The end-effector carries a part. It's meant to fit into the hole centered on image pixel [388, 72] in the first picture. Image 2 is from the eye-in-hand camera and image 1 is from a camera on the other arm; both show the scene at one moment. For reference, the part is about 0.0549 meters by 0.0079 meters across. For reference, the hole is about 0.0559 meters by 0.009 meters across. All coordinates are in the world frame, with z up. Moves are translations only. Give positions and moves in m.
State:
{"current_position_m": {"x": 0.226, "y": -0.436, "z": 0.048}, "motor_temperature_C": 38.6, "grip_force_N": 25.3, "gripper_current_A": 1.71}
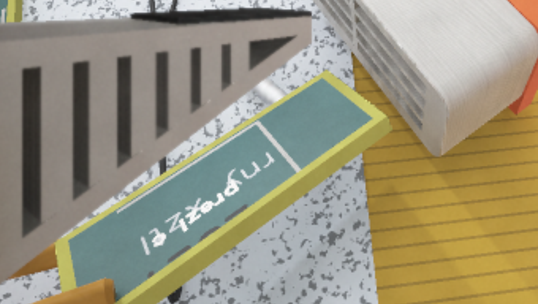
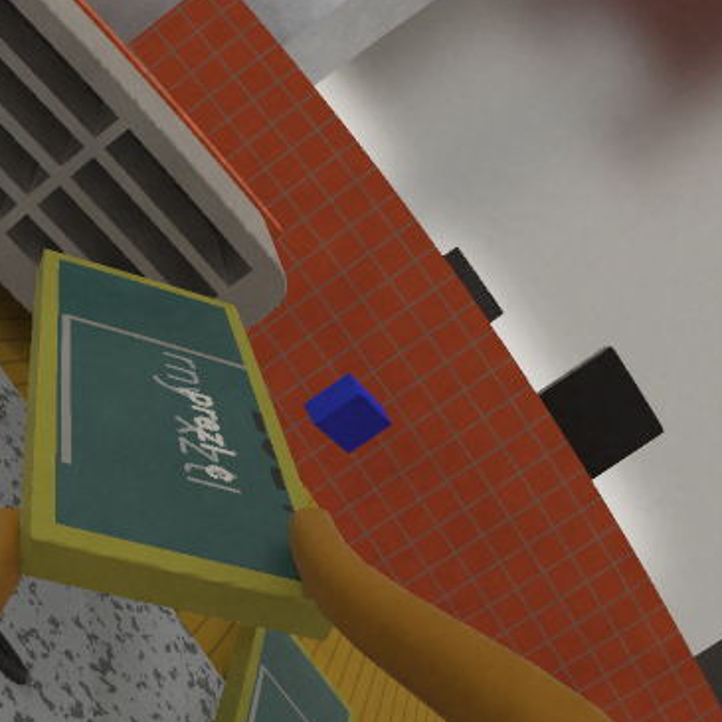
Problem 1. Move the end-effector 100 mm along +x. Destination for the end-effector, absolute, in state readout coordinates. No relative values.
{"x": 0.326, "y": -0.436, "z": 0.048}
